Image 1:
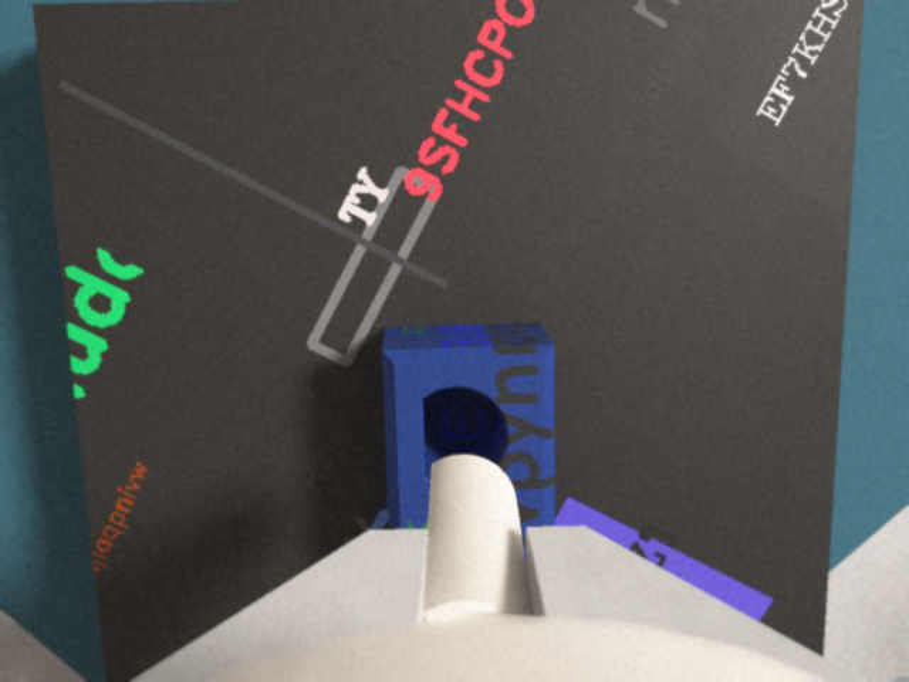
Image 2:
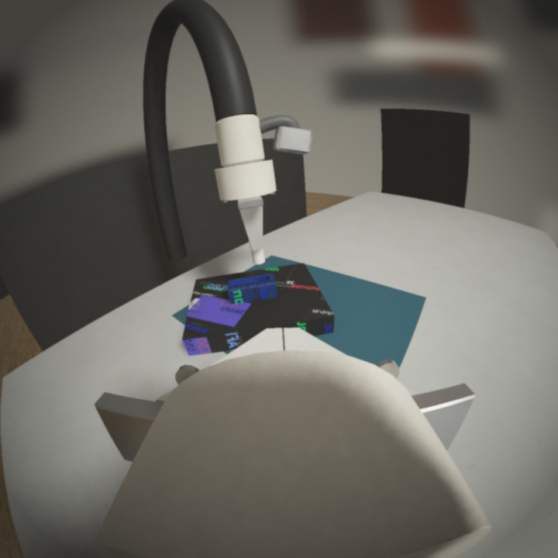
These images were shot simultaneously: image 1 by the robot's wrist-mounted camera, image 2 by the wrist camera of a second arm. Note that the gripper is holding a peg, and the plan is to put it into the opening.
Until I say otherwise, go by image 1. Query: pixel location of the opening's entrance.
(455, 437)
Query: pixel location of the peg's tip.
(463, 503)
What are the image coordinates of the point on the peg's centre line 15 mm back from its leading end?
(464, 560)
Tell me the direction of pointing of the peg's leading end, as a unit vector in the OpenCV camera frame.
[-0.01, -0.24, 0.97]
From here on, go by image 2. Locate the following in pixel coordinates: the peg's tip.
(259, 262)
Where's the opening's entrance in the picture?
(262, 278)
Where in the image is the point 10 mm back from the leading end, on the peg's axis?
(257, 253)
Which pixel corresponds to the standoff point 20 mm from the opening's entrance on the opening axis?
(260, 262)
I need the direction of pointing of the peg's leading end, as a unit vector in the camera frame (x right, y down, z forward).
[0.13, 0.88, 0.46]
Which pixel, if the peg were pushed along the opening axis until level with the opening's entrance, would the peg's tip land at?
(261, 278)
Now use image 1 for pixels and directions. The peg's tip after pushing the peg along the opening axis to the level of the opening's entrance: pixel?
(456, 449)
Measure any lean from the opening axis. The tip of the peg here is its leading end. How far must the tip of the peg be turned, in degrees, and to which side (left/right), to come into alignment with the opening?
2 degrees, left
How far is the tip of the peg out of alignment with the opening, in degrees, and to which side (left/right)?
2 degrees, right
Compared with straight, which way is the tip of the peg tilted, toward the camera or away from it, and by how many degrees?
Toward the camera, 2°
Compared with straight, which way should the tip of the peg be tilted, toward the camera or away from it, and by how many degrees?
Away from the camera, 2°
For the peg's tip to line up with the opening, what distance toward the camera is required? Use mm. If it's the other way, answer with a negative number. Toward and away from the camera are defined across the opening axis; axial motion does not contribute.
1.8
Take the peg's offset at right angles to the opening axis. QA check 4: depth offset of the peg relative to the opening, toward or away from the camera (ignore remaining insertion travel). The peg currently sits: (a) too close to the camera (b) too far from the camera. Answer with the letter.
b
